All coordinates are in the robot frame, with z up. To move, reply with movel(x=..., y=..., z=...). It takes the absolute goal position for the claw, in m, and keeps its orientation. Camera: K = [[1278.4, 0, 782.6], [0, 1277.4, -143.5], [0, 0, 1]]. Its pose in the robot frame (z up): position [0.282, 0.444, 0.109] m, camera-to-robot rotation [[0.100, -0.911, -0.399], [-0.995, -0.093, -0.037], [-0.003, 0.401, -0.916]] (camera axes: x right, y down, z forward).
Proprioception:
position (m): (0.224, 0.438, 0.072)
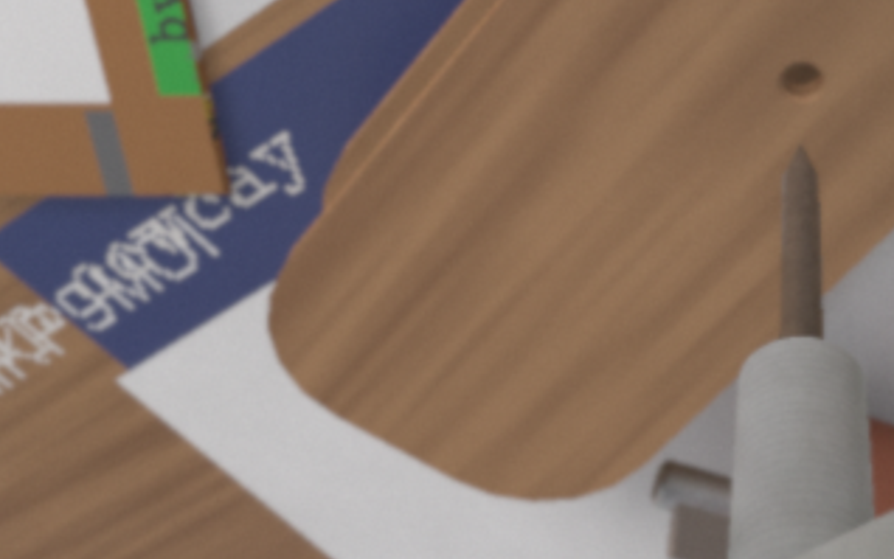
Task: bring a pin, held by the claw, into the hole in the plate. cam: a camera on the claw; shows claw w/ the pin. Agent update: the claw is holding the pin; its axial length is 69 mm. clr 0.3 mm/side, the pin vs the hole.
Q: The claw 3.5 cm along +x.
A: movel(x=0.259, y=0.438, z=0.072)
